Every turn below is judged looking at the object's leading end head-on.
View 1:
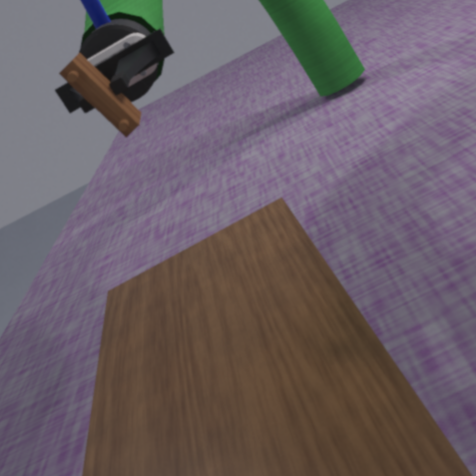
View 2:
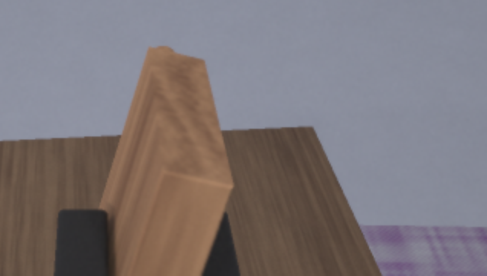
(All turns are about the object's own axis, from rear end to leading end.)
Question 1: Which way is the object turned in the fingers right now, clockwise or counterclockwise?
counterclockwise
